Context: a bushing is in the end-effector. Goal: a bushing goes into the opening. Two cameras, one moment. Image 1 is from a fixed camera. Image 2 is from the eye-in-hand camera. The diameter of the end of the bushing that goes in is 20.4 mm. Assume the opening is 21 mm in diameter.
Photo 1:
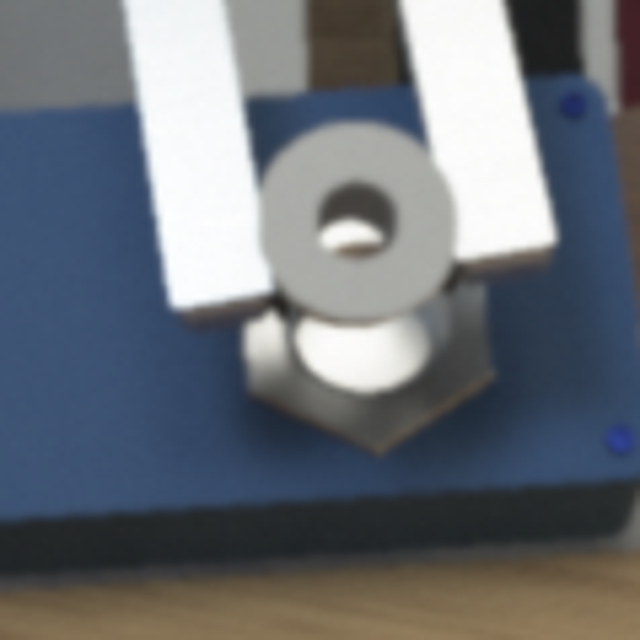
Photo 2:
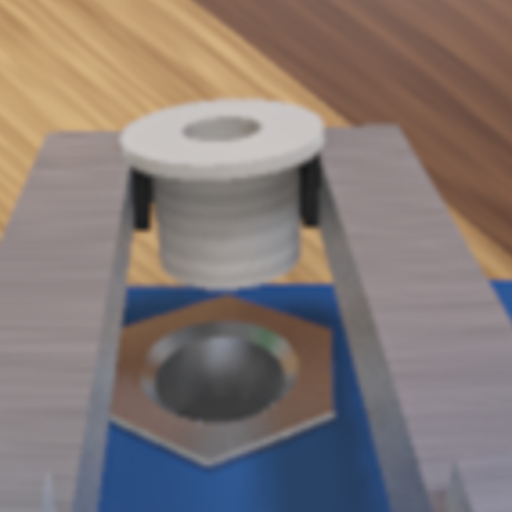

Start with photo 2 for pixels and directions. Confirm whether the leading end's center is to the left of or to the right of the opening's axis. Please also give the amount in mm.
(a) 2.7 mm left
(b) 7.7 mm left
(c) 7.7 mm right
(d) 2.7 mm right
d

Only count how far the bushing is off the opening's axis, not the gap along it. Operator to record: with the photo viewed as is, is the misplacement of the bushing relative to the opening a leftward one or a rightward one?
Rightward

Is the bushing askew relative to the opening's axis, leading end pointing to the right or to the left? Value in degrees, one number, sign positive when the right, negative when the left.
0

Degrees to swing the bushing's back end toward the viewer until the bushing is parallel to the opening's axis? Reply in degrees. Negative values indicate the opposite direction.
+6
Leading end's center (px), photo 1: (350,261)
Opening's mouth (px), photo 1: (365,317)
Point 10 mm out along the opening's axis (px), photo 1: (367,291)
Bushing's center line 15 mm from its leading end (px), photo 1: (356,229)
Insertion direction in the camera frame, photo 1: [0.01, 0.48, 0.88]
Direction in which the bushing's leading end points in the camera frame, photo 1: [-0.01, 0.38, 0.92]
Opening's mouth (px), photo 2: (219,368)
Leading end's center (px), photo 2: (230,254)
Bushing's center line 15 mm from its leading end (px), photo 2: (223,156)
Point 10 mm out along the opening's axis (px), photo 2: (215,317)
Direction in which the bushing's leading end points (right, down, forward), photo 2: [0.07, 0.93, 0.37]
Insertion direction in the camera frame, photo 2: [0.06, 0.88, 0.47]
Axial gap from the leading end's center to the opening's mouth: 21.4 mm
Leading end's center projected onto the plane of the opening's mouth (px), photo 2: (236,369)
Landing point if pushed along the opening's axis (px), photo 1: (346,317)
